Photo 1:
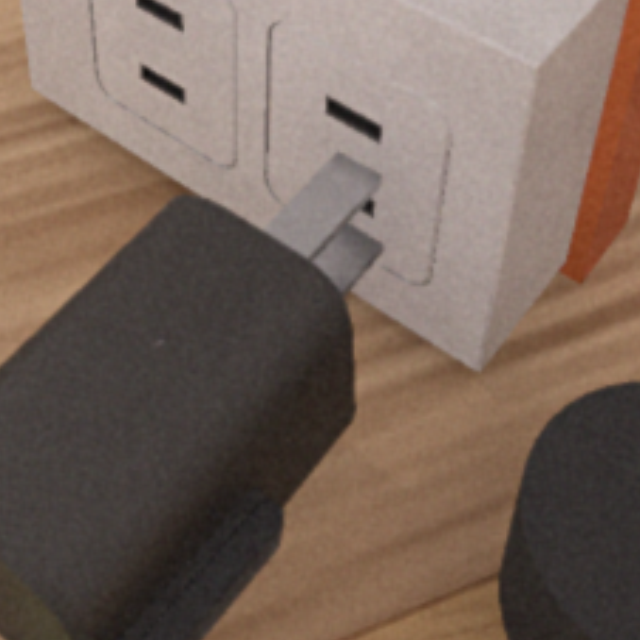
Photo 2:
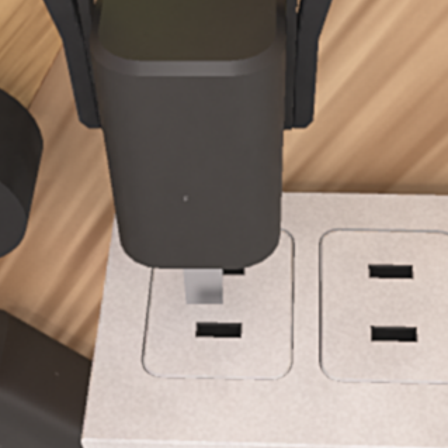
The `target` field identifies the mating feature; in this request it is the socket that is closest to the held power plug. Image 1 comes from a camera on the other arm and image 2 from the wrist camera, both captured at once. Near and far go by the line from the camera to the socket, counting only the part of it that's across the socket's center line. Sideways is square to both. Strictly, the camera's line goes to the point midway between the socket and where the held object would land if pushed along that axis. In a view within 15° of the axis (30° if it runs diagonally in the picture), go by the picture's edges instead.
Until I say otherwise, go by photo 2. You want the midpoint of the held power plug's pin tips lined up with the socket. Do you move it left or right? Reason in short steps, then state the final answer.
Tip at [206, 272], socket at [220, 298]
Gap along the axis ≈ 1.0 mm
Pushed straight in, it lands at [206, 276]
Its miss has a component of 12.6 px left
Scale that way ≈ 5.75 px/mm
Offset = 12.6 / 5.75 = 2.2 mm
Final answer: Right
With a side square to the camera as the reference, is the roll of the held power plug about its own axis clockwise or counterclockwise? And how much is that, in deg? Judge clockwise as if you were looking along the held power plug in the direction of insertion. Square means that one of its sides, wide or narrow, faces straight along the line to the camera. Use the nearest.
Clockwise, 4°
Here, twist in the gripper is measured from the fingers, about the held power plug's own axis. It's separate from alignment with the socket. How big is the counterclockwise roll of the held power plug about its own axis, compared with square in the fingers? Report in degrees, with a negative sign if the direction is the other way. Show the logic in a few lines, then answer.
Across its tip, its midline runs from [188, 272] to [224, 272]
Square in the fingers, that would run from [188, 272] to [224, 272]
So it's rolled about 0°
Final answer: 0
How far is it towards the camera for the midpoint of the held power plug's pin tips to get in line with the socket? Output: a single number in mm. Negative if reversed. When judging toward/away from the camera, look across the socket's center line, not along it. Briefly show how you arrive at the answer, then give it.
Photo 2: tip at [206, 272], socket at [220, 298]
Photo 1: tip at [362, 200], socket at [350, 157]
Let g be the gap along the axis, d the offset away from photo 2's camera, and s the offset to the right in photo 2
s ≈ -2.2 mm
In photo 2 it looks 4.6 mm out along the axis: 0.55 g + 0.84 d + 0.01 s = 4.6
In photo 1 it looks 2.5 mm out along the axis: 0.82 g + 0.48 d + 0.32 s = 2.5
Solving: g = 1.1 mm, d = 4.8 mm
Final answer: 4.8
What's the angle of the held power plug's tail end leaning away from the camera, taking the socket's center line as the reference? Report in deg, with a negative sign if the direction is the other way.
4
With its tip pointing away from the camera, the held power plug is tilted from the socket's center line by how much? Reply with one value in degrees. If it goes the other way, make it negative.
-4
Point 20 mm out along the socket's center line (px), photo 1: [242, 265]
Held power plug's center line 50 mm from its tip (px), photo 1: [58, 535]
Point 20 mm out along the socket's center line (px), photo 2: [215, 228]
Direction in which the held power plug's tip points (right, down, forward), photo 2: [0.00, 0.65, 0.76]
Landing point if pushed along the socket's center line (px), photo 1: [367, 195]
